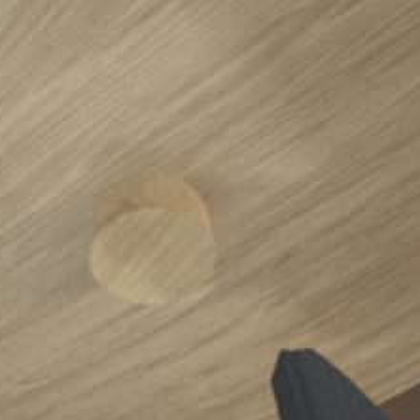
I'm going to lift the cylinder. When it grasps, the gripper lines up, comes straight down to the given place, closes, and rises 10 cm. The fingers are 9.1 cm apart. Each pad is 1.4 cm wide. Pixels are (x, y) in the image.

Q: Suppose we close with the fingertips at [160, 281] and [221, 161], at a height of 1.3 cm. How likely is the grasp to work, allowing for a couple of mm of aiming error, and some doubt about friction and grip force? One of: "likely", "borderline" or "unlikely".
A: borderline
